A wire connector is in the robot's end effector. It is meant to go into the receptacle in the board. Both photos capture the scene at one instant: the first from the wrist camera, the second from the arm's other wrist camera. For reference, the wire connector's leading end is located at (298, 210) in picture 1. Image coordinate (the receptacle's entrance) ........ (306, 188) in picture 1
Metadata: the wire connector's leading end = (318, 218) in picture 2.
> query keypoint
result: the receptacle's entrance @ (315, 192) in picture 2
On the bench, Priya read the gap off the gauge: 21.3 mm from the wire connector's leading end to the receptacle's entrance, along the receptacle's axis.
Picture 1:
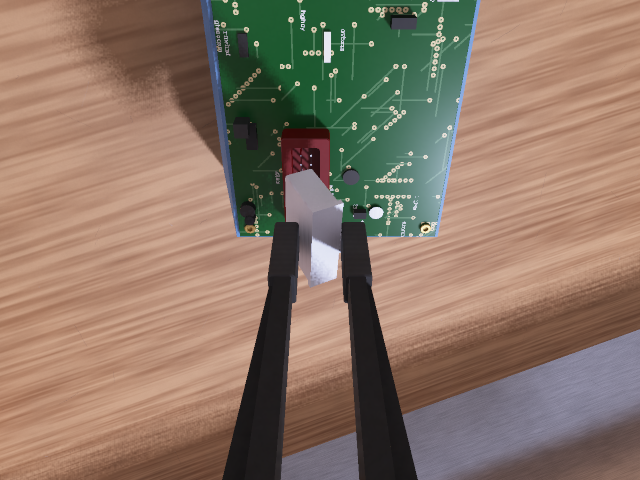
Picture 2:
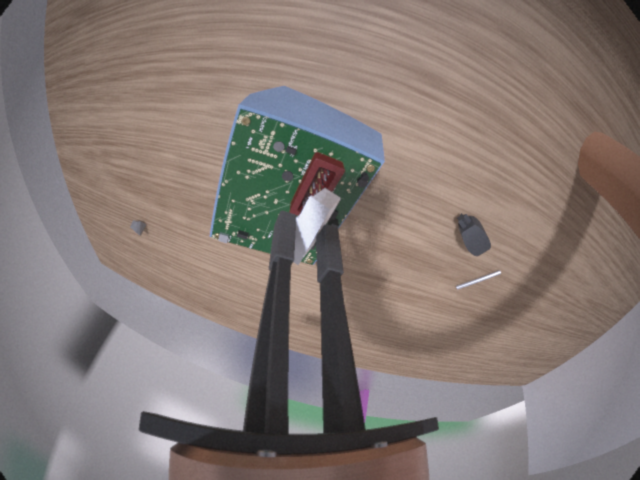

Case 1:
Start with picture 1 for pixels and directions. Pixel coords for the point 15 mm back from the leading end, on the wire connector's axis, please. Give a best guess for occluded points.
(315, 234)
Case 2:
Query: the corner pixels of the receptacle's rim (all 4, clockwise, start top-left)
(291, 148), (320, 148), (320, 225), (294, 225)
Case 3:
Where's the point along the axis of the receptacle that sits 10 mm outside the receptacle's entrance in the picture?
(305, 200)
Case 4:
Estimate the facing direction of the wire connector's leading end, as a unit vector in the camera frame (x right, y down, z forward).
[-0.46, -0.64, 0.62]
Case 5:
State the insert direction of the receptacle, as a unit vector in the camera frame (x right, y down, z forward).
[0.00, -0.59, 0.81]
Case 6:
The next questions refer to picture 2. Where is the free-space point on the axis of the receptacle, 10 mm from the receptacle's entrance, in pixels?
(315, 202)
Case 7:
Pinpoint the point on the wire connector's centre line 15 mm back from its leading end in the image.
(309, 227)
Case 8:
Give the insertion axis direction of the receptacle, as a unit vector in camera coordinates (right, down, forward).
[-0.03, -0.73, 0.68]
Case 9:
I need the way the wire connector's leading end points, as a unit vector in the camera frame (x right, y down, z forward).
[0.33, -0.42, 0.84]
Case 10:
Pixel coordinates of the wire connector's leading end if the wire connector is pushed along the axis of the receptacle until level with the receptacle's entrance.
(317, 197)
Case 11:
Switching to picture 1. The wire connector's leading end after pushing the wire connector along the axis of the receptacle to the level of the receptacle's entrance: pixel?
(300, 183)
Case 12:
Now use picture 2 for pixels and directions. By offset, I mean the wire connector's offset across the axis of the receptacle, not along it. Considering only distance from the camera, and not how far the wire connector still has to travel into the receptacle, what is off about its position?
It is too far from the camera
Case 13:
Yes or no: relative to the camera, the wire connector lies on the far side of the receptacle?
Yes
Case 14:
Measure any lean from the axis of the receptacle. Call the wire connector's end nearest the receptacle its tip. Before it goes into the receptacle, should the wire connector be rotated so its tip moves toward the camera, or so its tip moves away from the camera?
It should be rotated so its tip moves toward the camera.
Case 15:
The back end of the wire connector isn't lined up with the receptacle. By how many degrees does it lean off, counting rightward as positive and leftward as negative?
-20.1°
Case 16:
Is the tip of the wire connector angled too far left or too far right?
Too far right
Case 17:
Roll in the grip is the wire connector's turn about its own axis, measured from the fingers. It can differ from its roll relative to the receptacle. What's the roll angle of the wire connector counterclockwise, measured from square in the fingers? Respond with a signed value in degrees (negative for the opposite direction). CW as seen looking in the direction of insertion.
-2.4
